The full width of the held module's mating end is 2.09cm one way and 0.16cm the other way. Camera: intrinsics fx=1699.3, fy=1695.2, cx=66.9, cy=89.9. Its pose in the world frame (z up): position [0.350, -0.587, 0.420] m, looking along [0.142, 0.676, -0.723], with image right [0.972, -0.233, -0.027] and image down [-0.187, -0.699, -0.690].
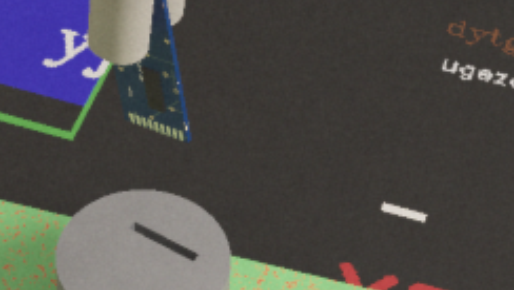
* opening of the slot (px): [163, 241]
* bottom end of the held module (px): [157, 129]
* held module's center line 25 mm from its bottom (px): [144, 62]
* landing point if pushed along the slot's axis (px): [156, 236]
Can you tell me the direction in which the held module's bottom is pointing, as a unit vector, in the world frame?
[0.13, -0.10, -0.99]
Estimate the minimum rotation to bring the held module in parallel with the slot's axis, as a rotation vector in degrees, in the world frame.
[6, 7, 0]
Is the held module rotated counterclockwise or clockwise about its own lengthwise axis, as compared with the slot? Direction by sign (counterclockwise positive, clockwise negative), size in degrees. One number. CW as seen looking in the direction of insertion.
0
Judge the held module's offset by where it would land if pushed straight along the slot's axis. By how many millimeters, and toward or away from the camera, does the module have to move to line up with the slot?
2 mm toward the camera.
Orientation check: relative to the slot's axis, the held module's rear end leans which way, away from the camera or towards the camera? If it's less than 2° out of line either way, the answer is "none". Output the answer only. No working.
away
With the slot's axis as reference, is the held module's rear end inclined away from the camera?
yes
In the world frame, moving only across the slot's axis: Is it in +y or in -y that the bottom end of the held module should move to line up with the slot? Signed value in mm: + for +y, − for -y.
-2
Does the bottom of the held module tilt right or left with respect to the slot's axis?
right
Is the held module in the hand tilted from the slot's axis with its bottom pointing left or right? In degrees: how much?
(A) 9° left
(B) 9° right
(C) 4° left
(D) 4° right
B
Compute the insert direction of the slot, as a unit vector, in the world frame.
[0.00, 0.00, -1.00]
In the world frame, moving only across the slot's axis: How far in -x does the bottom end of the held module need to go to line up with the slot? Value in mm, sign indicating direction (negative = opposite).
-2
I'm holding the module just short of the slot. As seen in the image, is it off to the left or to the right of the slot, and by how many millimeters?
To the left, 2 mm
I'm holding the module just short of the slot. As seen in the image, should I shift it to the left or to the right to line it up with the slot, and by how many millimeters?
To the right, 2 mm
